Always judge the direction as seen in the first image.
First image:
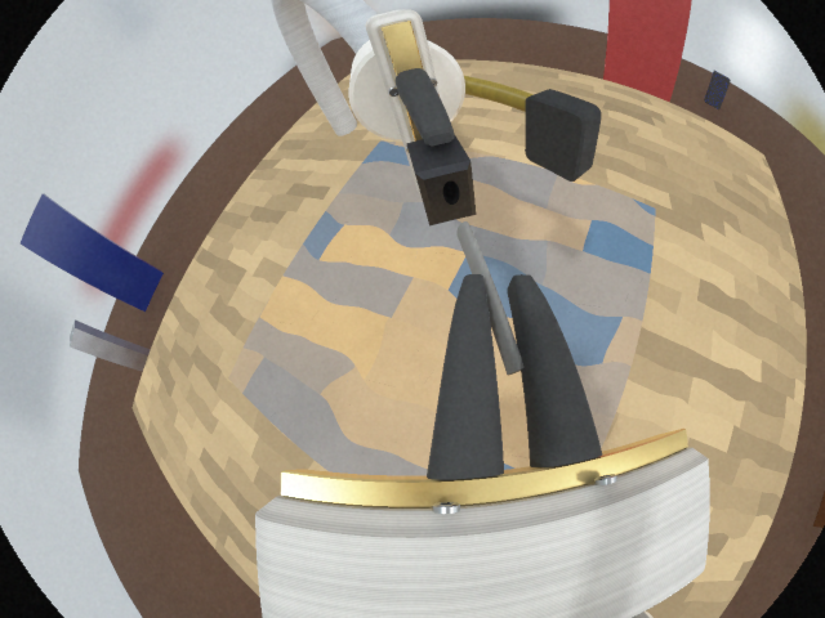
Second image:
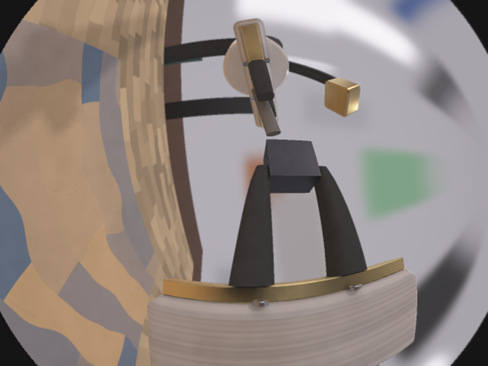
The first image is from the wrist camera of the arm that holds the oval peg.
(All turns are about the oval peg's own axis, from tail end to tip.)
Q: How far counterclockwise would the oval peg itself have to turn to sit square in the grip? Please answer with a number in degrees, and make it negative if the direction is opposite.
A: 1
